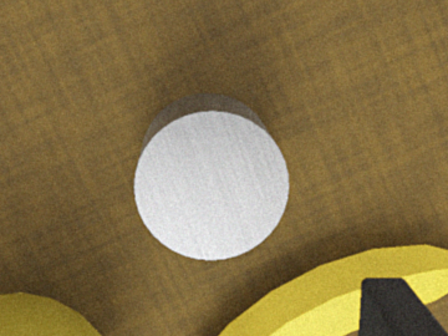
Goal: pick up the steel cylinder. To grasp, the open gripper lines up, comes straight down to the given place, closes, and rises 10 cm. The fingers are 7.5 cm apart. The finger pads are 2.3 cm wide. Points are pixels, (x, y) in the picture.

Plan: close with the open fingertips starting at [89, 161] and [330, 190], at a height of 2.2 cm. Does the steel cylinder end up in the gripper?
Yes
